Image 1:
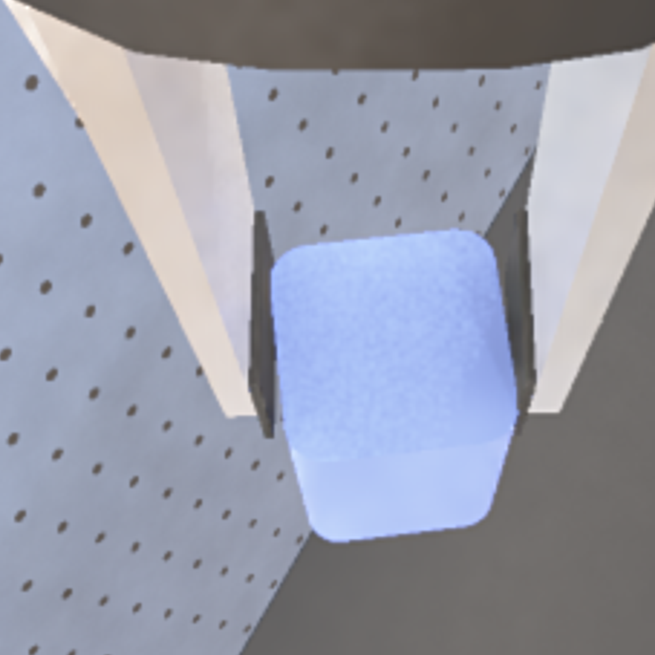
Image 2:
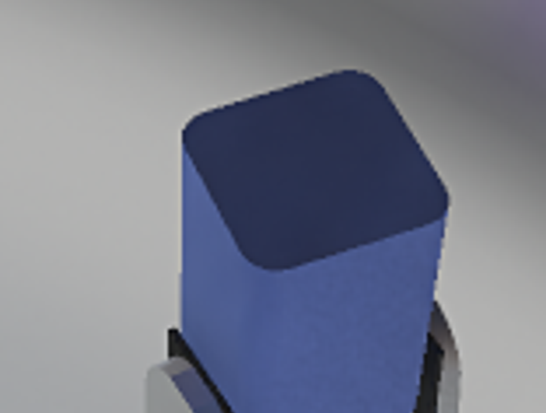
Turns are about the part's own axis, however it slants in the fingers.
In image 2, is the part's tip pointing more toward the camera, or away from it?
toward
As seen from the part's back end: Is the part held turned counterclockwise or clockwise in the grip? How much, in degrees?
counterclockwise, 6°
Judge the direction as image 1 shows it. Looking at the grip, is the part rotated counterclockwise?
yes
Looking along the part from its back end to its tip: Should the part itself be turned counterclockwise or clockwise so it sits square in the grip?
clockwise
